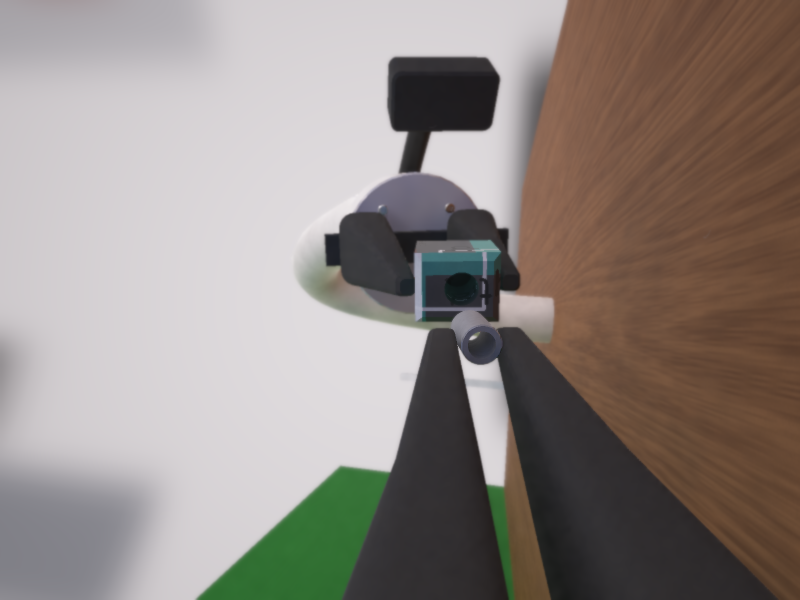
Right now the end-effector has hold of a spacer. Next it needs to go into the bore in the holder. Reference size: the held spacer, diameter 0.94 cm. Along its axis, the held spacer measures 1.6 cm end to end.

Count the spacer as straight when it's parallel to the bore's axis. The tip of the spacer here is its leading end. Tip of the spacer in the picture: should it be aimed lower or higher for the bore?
higher
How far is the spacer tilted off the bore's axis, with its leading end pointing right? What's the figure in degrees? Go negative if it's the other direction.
-6
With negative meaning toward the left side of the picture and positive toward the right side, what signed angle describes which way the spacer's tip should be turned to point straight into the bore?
+6°
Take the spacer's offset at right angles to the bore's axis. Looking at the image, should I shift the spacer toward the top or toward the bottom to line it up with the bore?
Shift it toward the top of the image.
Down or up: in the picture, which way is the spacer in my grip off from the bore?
down
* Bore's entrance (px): (461, 289)
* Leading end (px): (468, 328)
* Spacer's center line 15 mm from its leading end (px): (481, 344)
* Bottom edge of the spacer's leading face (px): (468, 345)
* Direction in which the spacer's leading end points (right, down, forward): [-0.05, -0.18, 0.98]
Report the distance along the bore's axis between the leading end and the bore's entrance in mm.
Unclear when looking along the axis: about 12 to 29 mm. A look from the side would settle it.
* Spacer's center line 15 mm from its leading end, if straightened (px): (473, 347)
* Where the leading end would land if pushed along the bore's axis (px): (462, 302)
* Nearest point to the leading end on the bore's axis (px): (467, 312)
